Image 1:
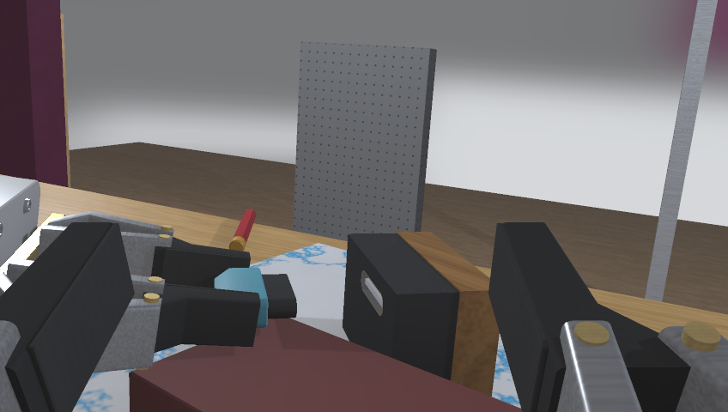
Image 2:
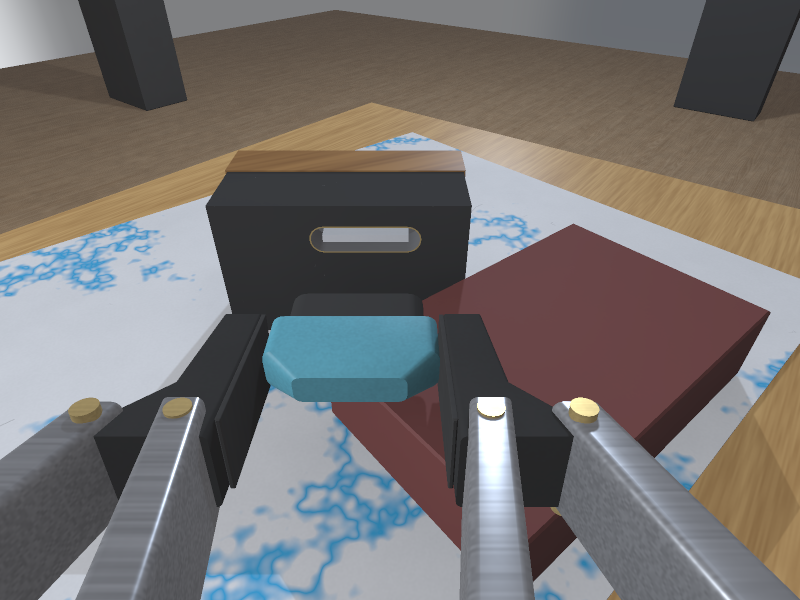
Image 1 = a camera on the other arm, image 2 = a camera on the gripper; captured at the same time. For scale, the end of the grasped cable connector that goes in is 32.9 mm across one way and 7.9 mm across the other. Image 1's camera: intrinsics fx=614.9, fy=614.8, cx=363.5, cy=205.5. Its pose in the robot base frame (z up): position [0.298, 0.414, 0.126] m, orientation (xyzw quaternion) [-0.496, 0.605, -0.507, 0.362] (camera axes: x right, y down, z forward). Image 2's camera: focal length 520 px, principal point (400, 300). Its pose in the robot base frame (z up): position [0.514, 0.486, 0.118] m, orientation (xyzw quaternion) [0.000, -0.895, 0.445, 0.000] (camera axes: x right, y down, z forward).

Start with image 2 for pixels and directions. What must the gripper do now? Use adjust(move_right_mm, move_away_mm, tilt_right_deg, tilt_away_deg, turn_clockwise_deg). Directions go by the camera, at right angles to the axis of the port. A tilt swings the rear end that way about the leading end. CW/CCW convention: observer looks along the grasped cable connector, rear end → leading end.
adjust(0.0, -0.1, 0, 0, 0)

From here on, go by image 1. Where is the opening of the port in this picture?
(371, 292)

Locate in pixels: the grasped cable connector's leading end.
(291, 294)

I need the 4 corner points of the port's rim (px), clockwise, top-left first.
(362, 269), (383, 297), (381, 317), (361, 287)

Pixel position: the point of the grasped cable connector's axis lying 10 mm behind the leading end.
(265, 295)

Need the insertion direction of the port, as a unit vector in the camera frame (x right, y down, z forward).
[0.97, 0.01, 0.25]

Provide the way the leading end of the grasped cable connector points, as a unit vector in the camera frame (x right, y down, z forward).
[0.97, 0.01, 0.25]

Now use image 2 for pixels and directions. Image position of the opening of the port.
(365, 239)

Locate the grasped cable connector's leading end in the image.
(358, 305)

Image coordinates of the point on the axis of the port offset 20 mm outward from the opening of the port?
(361, 277)

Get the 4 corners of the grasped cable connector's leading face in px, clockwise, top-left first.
(293, 293), (422, 293), (421, 317), (296, 317)

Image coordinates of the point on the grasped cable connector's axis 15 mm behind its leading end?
(354, 345)

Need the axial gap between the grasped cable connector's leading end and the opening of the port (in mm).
32.7

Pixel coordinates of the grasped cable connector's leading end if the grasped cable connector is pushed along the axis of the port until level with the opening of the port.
(365, 240)

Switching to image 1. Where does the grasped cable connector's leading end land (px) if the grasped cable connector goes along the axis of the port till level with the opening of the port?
(371, 292)

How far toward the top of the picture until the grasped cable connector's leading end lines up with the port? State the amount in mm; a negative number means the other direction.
0.1
